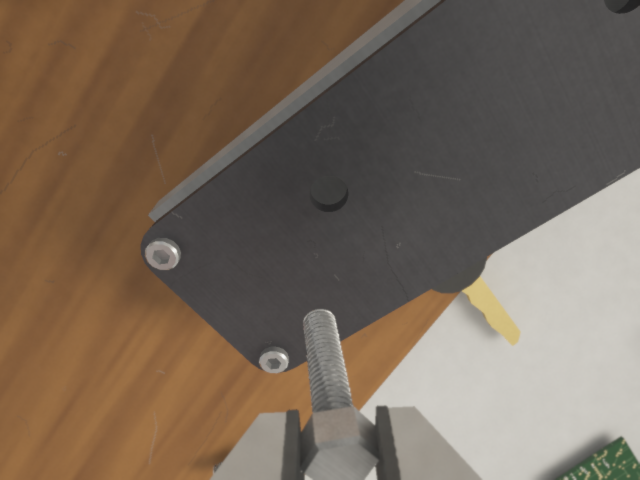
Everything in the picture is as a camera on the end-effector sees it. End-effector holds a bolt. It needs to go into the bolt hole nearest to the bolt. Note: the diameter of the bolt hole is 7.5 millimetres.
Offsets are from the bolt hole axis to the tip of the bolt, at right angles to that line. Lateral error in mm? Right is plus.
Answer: -2.5 mm
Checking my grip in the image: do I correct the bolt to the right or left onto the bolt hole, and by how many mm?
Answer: Right, 2.5 mm
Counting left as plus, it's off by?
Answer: 2.5 mm
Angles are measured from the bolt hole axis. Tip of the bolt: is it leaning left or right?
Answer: Left.
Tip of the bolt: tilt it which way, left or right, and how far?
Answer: 6° to the right
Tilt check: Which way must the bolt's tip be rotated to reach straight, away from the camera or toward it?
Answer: The tip must be rotated 3° away from the camera.
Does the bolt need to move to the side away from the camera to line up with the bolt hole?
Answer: No
